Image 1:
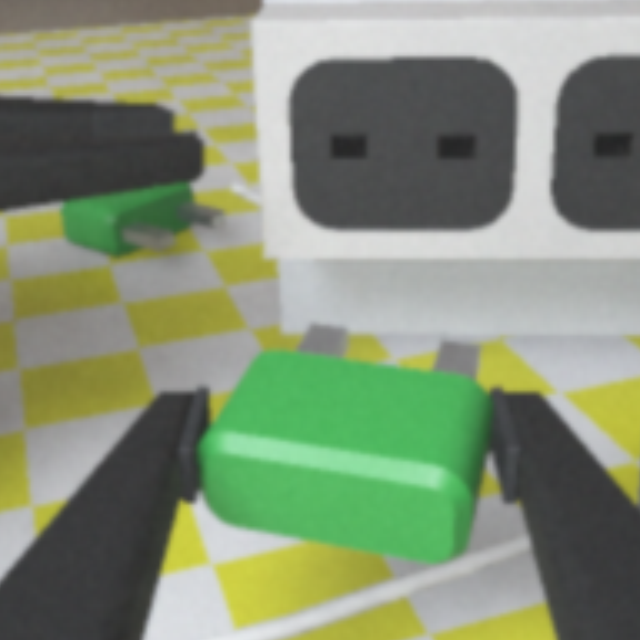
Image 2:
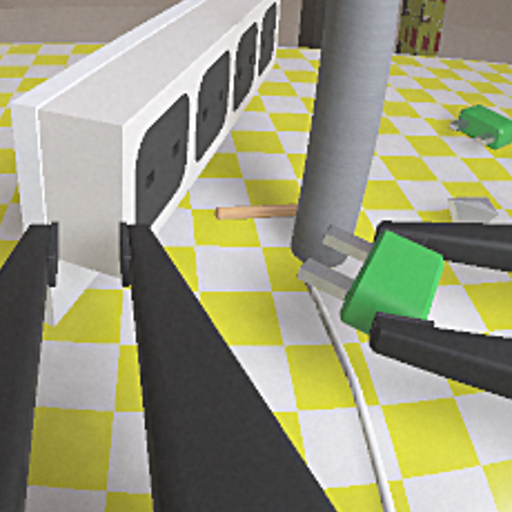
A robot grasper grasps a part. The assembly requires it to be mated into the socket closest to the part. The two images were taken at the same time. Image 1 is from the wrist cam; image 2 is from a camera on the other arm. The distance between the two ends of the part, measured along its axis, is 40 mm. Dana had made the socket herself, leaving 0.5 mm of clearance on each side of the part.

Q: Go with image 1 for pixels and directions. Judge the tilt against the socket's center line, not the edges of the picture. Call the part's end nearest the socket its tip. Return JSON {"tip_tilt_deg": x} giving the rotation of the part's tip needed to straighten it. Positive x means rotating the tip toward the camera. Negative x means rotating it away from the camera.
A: {"tip_tilt_deg": -6}
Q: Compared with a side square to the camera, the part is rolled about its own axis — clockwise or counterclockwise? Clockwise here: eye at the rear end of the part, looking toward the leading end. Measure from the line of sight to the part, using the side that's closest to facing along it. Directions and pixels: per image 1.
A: Counterclockwise
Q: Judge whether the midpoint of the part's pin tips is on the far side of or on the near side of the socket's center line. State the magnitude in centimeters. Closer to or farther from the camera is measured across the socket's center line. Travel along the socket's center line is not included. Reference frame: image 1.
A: Far side, 1.79 cm
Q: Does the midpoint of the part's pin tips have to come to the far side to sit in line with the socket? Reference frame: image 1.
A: No
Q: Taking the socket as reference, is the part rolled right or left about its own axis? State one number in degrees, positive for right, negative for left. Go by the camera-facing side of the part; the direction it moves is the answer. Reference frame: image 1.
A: 1
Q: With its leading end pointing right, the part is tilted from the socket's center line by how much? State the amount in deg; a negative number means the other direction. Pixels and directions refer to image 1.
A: 12
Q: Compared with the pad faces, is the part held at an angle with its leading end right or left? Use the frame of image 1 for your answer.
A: Right
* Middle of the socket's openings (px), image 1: (402, 147)
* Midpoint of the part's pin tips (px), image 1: (394, 342)
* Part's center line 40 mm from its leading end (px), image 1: (326, 507)
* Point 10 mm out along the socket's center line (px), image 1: (402, 162)
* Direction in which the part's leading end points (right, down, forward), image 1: [0.26, -0.48, 0.84]
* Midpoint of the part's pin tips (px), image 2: (314, 249)
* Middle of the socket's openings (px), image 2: (164, 163)
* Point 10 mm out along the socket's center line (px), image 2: (194, 170)
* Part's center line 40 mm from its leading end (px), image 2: (428, 303)
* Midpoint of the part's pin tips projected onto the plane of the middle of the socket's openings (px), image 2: (161, 211)
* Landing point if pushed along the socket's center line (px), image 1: (398, 228)
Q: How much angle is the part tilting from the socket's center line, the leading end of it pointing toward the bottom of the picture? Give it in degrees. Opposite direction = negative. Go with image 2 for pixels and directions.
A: -11
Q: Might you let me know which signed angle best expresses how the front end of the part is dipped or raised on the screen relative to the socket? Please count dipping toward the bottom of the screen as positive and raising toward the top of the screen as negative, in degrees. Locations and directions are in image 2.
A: -11°
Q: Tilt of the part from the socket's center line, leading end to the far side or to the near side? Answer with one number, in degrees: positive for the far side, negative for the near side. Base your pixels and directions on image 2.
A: 7
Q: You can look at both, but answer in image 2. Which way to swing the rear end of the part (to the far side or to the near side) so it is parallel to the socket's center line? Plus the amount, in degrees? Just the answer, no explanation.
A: Far side, 7°
